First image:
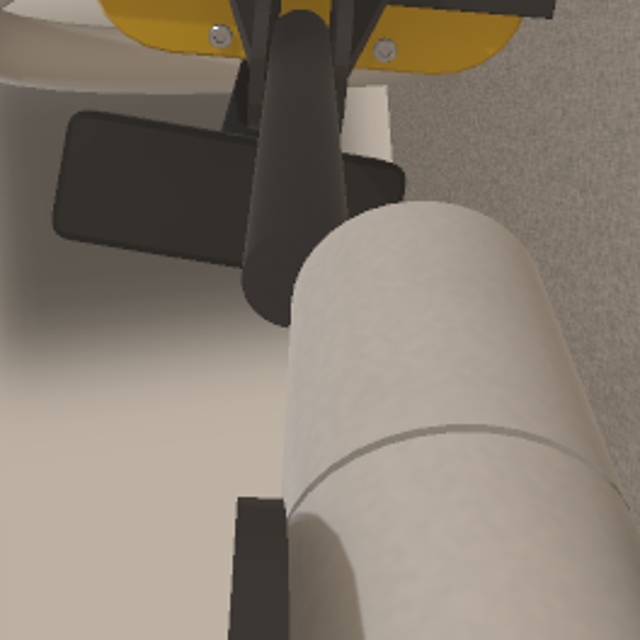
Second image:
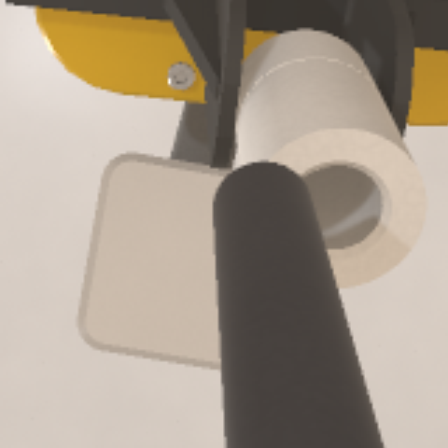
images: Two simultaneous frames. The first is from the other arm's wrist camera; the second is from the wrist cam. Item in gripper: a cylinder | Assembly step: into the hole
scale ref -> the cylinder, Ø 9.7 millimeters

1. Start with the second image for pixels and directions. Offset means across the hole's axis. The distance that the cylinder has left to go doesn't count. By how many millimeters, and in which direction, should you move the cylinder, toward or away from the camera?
6.5 mm away from the camera
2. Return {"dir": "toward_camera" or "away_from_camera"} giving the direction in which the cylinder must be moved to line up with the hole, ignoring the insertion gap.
{"dir": "away_from_camera"}
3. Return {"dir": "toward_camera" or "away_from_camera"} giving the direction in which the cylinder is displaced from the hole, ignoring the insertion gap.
{"dir": "toward_camera"}
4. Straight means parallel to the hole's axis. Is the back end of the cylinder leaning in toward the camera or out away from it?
toward
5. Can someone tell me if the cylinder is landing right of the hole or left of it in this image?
It's landing left of it.
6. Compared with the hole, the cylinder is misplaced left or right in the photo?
Left
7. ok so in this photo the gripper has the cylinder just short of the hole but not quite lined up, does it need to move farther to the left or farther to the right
farther to the right
